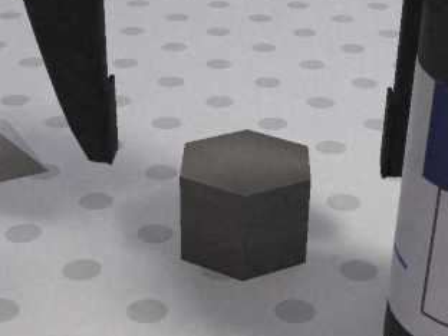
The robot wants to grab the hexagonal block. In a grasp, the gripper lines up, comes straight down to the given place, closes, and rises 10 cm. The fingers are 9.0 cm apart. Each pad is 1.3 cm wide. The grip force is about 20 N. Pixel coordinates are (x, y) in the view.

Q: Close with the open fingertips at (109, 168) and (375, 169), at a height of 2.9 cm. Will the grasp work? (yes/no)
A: yes
